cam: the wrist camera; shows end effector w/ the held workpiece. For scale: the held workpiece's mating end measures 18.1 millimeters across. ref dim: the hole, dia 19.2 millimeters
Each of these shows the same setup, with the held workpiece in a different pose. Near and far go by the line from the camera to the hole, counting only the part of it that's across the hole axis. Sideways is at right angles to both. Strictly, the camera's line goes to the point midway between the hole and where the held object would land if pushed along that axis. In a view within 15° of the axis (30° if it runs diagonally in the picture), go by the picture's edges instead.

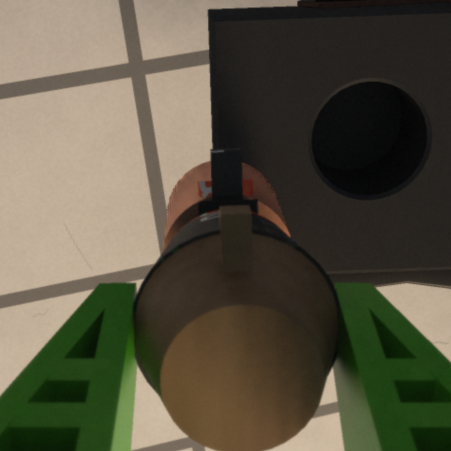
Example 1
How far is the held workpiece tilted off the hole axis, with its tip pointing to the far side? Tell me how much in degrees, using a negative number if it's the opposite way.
0
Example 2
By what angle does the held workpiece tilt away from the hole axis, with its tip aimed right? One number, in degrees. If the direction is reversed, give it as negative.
0

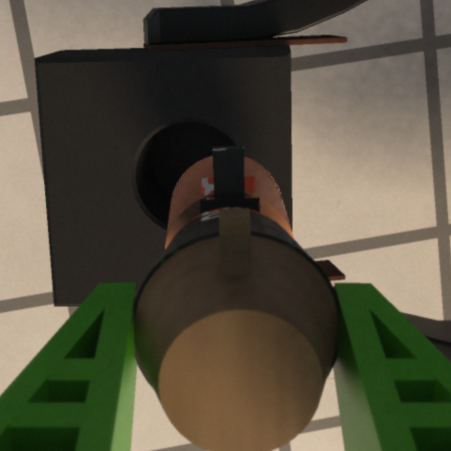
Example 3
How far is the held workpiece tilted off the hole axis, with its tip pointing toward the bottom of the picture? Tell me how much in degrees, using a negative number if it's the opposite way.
-3
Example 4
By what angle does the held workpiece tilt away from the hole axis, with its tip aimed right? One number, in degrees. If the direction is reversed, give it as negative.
-4
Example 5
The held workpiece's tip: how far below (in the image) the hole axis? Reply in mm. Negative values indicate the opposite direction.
3.0

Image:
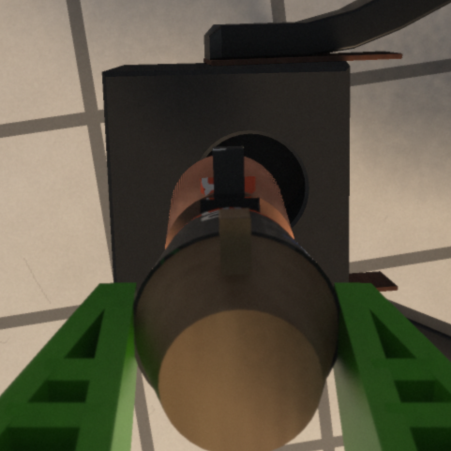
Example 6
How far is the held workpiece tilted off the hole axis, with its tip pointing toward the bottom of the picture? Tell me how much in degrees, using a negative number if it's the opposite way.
-4
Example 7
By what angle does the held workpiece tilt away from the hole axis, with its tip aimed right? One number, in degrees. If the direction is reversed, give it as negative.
-6
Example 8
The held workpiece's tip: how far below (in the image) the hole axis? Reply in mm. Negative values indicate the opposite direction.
0.5

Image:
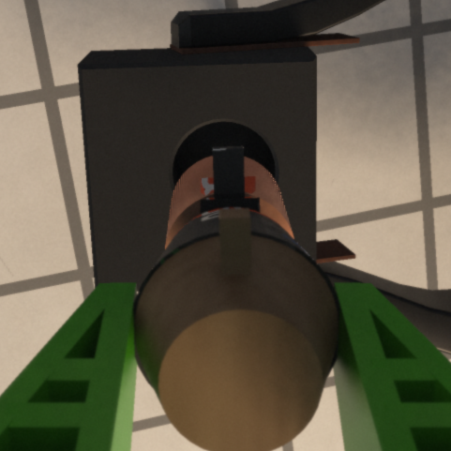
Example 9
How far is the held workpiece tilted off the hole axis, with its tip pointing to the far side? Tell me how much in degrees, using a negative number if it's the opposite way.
0
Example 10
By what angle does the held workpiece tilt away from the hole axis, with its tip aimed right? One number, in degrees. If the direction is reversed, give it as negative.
0
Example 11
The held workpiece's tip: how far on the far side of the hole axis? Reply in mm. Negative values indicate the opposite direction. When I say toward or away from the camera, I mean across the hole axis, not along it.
0.0

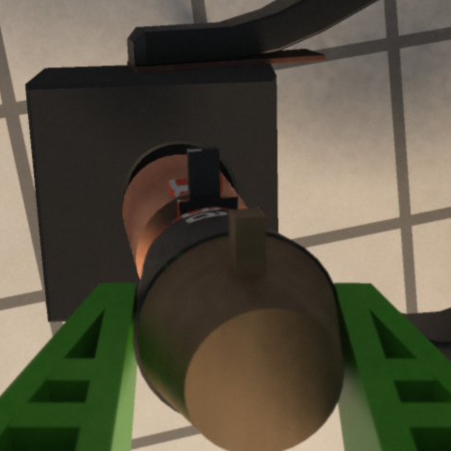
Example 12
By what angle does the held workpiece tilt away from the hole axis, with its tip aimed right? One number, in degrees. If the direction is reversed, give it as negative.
-10
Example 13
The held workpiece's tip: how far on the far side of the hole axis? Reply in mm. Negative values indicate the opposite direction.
-2.2

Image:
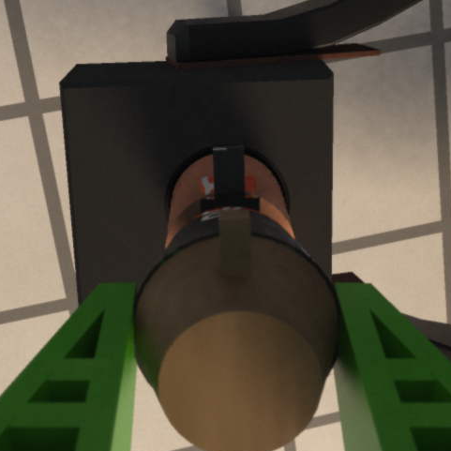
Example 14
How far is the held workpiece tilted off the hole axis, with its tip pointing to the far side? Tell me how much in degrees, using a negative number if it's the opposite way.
0
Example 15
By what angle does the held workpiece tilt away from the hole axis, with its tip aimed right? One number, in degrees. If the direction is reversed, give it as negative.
0
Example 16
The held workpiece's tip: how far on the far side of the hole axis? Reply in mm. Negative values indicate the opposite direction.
-0.2
